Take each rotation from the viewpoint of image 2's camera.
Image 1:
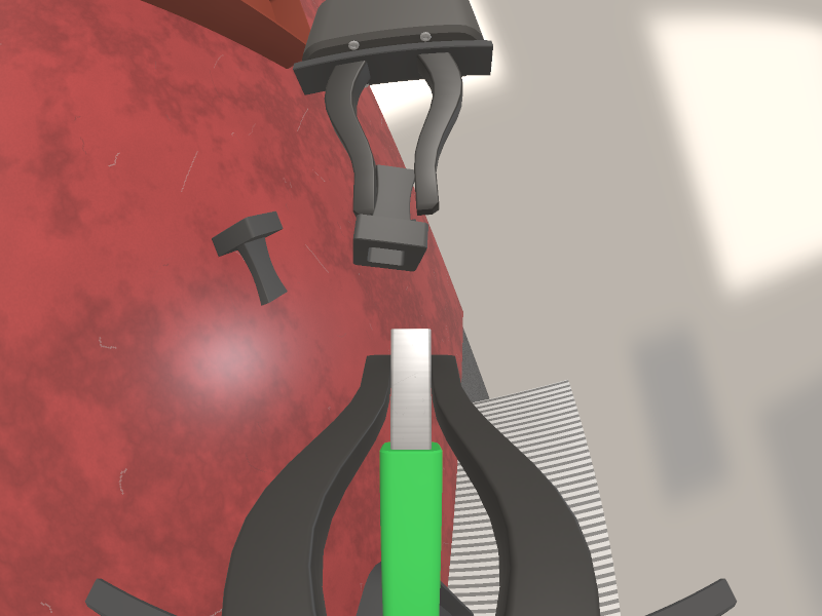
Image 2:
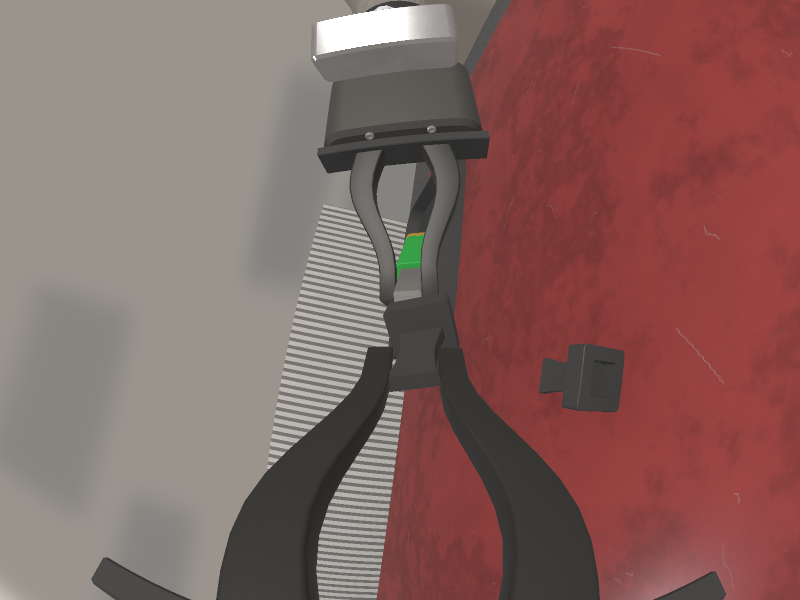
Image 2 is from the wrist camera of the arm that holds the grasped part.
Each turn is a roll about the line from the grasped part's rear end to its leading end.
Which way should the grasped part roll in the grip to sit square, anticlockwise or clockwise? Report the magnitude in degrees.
Clockwise, 15°
